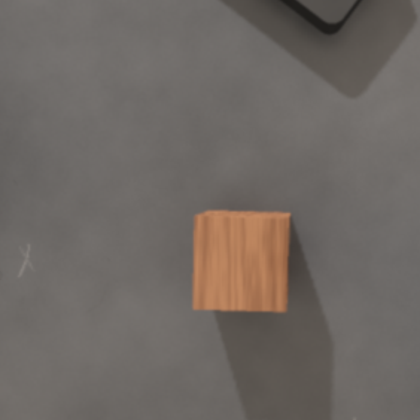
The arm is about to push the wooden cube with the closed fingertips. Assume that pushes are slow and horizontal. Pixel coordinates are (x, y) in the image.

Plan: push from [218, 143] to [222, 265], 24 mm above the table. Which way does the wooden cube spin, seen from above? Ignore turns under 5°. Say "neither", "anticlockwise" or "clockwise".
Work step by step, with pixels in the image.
In the image, it goes mostly down.
The center of mass is at [244, 257].
The push's line passes left of the center of mass.
Pushing down, left of the center of mass, turns it counterclockwise.
Answer: anticlockwise
